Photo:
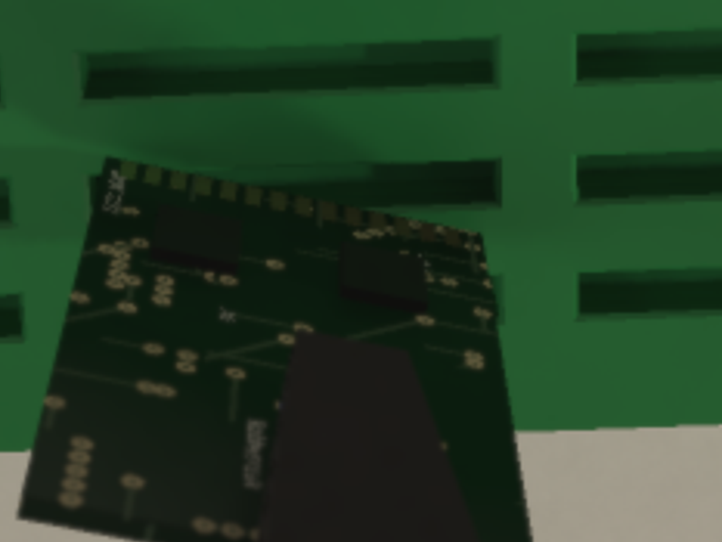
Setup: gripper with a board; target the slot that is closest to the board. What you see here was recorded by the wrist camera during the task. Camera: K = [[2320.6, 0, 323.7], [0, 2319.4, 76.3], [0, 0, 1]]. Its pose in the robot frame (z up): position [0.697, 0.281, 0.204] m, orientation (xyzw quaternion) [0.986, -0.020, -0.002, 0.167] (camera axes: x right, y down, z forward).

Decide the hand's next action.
Turn the board 15° counterclockwise, as seen from its back end. Then guide it straight in.

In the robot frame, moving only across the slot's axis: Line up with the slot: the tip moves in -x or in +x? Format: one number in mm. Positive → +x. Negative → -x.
0

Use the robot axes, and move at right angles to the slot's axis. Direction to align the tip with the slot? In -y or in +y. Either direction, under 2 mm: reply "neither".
neither

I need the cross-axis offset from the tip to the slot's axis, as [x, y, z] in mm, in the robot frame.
[0.0, 0.3, 0.0]

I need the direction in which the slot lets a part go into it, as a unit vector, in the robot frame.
[0.00, 0.00, -1.00]

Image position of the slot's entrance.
(293, 190)

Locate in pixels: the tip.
(292, 202)

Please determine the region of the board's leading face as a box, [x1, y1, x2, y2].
[101, 154, 481, 250]

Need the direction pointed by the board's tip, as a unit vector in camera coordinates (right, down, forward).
[0.00, -0.33, 0.95]

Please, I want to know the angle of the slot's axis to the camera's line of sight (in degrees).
22

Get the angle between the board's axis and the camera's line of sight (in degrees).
22

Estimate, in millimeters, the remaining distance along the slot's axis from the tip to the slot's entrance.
2 mm

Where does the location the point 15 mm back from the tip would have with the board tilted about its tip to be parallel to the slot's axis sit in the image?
(290, 280)

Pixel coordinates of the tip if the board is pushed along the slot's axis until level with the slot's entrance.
(292, 194)
